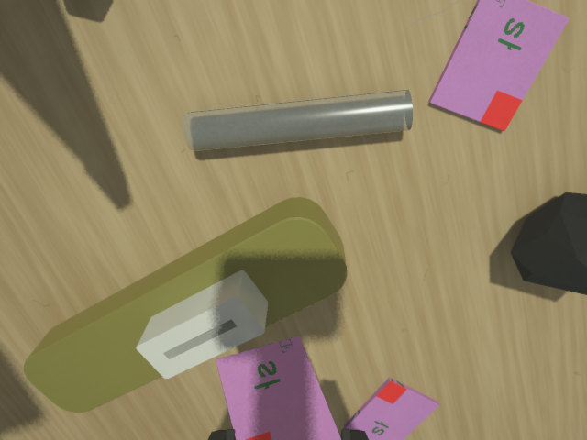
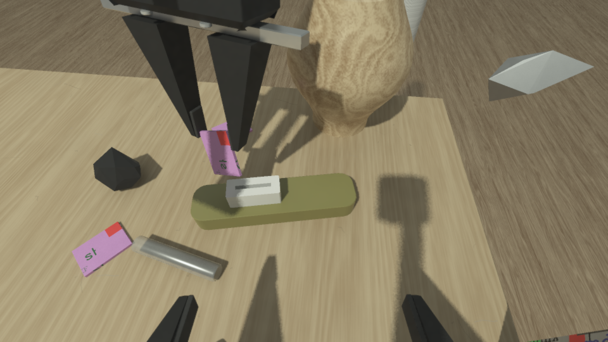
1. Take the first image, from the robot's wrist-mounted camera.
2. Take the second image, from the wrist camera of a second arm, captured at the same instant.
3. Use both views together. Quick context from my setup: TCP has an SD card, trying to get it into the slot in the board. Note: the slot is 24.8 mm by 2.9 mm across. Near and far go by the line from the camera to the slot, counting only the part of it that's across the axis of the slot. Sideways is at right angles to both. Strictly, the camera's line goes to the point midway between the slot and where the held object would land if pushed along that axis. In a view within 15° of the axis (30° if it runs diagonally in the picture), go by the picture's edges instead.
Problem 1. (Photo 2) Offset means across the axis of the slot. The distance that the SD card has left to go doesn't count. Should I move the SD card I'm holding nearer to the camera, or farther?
I should move it nearer.
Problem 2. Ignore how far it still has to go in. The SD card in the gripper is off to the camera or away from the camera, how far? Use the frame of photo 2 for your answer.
Away from the camera, 11.7 mm.
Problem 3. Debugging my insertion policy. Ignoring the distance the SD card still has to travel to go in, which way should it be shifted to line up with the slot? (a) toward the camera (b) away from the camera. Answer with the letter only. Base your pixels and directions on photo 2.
a
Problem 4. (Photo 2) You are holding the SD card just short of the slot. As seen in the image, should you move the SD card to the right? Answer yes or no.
Yes
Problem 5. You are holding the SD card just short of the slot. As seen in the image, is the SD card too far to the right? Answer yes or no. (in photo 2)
No
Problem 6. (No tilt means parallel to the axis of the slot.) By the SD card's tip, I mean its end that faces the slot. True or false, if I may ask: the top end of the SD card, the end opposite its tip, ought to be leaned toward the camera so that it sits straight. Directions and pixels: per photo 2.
True
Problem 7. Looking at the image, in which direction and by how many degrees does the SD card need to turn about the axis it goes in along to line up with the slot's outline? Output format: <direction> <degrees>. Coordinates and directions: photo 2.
counterclockwise 32
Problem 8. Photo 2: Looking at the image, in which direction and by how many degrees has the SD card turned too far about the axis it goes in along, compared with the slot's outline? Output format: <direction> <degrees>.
clockwise 32
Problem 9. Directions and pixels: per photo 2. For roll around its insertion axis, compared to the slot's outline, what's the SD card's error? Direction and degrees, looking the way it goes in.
Clockwise 32°
